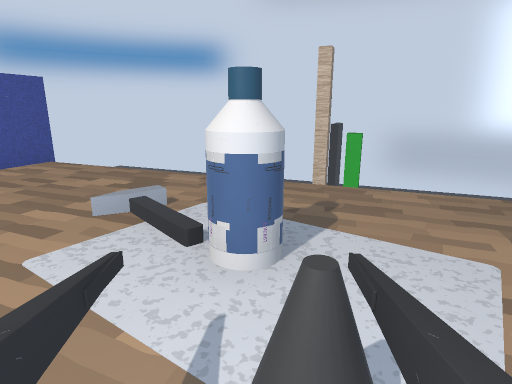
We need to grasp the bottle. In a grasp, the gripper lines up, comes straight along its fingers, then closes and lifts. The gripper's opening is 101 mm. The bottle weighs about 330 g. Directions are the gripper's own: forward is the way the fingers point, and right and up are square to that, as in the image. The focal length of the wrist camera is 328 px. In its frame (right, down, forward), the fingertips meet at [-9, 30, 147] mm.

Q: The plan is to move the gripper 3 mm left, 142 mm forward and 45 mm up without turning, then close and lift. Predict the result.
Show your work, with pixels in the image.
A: Open fingertips: [182, 133] and [303, 133]
Their height above the table: 111 mm
Way in: clear.
The fingers overlap it by 28 mm from their tips.
Width at the pads: 65 mm
Once gripped, the pads press on it about 15° from head-on.
Weight: about 330 g
Center of mass: [245, 184]
The pads can hold that.
Answer: It's held firmly, and lifts cleanly.
